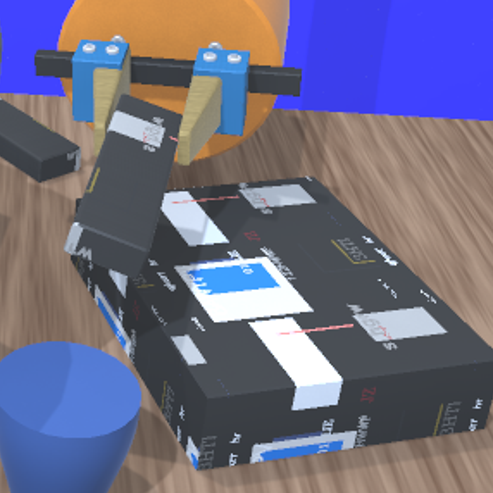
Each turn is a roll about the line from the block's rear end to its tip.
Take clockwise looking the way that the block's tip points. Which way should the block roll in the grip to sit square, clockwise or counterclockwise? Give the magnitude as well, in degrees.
18° clockwise

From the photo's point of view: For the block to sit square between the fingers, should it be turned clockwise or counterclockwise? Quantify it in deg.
18° counterclockwise

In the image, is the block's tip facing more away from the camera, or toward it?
Toward
